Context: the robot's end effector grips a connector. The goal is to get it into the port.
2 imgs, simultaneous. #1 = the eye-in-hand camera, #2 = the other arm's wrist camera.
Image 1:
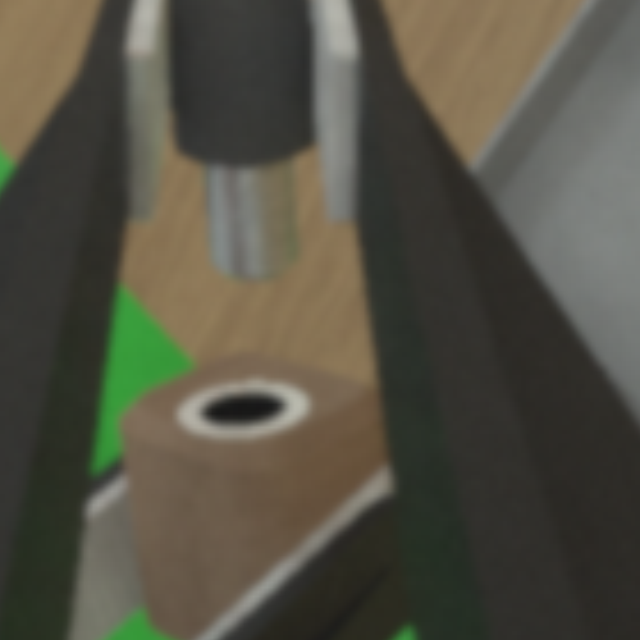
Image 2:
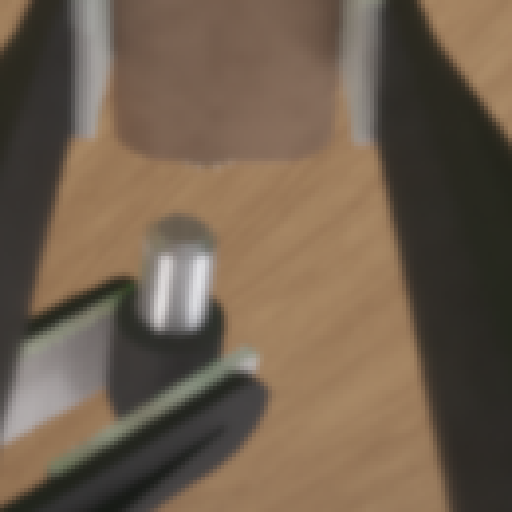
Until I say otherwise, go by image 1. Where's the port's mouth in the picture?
[243, 409]

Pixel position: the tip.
[255, 268]

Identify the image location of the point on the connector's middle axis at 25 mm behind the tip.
[239, 30]

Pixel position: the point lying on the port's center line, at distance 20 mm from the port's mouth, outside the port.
[223, 226]

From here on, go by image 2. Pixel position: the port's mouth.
[206, 130]

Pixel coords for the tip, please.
[182, 228]

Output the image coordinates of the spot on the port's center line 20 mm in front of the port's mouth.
[205, 261]

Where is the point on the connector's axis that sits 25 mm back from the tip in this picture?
[162, 380]

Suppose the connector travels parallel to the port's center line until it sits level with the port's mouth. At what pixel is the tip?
[182, 123]

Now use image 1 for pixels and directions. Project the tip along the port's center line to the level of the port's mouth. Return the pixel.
[270, 411]

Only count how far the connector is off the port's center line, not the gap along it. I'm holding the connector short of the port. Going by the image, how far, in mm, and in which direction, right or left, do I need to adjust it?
3 mm, left

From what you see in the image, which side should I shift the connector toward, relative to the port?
The left

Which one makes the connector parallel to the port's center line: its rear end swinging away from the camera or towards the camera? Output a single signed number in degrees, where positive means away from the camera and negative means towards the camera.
7

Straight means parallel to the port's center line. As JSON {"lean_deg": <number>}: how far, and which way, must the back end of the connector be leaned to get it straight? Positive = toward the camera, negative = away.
{"lean_deg": -7}

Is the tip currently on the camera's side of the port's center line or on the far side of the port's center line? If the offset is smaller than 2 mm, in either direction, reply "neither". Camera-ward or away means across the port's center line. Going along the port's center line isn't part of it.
neither

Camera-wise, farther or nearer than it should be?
Nearer

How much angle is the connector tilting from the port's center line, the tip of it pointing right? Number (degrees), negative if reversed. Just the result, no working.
-1

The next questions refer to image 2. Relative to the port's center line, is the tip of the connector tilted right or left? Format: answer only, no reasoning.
right

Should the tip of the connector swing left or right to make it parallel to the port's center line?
left
